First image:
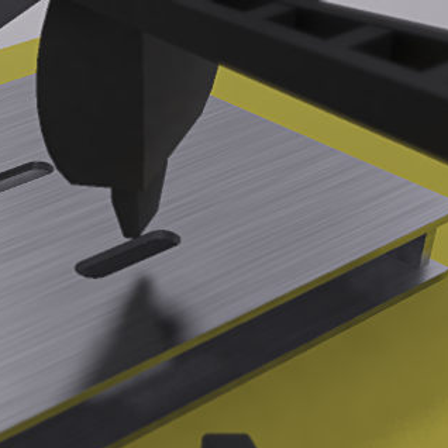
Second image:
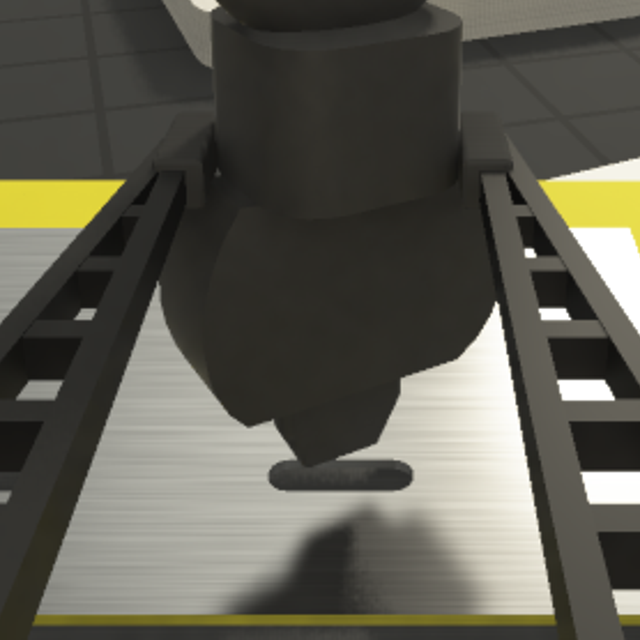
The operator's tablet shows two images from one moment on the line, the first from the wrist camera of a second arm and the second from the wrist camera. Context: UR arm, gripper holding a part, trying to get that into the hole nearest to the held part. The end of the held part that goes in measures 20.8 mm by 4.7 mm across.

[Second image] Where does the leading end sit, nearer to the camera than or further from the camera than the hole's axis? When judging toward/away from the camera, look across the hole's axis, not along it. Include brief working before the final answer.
The second image: leading end at (339, 450), hole at (340, 475)
The first image: leading end at (140, 222), hole at (128, 253)
Let g be the gap along the axis, d the offset away from the second image's camera, and s the offset to the right in the second image
s ≈ -0.1 mm
In the second image it looks 3.6 mm out along the axis: 0.73 g + 0.68 d = 3.6
In the first image it looks 1.8 mm across the axis (right is positive): -0.72 d + 0.69 s = 1.8
Solving: g = 7.3 mm, d = -2.6 mm
Answer: Nearer

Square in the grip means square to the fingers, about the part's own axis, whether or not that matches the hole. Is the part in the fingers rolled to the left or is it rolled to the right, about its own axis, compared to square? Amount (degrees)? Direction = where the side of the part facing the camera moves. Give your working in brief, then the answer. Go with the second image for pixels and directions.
Across its leading end, its midline runs from (301, 463) to (376, 437)
Square in the fingers, that would run from (296, 450) to (382, 450)
So it's rolled about 30° to the right
Answer: Right, 30°

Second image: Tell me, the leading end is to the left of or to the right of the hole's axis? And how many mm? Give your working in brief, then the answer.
Leading end at (339, 450), hole at (340, 475)
Gap along the axis ≈ 7.3 mm
Pushed straight in, it lands at (340, 487)
Its miss has a component of 0.9 px to the left
Scale that way ≈ 6.43 px/mm
Offset = 0.9 / 6.43 = 0.1 mm
Answer: Left, 0.1 mm

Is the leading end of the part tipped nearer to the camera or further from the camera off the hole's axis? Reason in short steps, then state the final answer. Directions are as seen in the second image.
Leading end at (339, 450)
50 mm back along its center line: (336, 142)
If it were straight, that would be at (333, 157)
The difference has a component of 17.0 px further from the camera
At about 3.35 px/mm, that's 17.0 / 3.35 = 5.1 mm
Its back end leans asin(5.1 / 50) = 6° that way, so its leading end points nearer to the camera
Answer: Nearer

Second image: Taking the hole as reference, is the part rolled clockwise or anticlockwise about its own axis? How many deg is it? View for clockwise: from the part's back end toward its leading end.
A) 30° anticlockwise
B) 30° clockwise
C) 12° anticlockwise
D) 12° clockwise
A

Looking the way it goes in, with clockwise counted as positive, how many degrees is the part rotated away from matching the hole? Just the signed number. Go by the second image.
-30

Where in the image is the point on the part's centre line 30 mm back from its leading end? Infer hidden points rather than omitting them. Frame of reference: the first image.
(138, 49)

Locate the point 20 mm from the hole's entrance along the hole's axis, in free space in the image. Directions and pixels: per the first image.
(134, 149)

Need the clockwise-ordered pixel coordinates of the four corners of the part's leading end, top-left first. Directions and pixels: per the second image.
(296, 458), (371, 432), (381, 442), (305, 469)

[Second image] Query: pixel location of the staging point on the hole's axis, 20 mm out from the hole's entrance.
(338, 371)

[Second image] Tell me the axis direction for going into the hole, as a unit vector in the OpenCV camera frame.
[0.00, 0.91, 0.40]

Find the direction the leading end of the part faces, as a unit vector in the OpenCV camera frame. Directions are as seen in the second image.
[0.00, 0.95, 0.31]

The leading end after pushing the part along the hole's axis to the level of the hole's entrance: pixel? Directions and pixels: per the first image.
(138, 259)

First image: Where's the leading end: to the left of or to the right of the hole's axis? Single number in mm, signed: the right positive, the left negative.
1.8

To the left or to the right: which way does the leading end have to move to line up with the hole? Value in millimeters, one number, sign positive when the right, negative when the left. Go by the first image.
-1.8
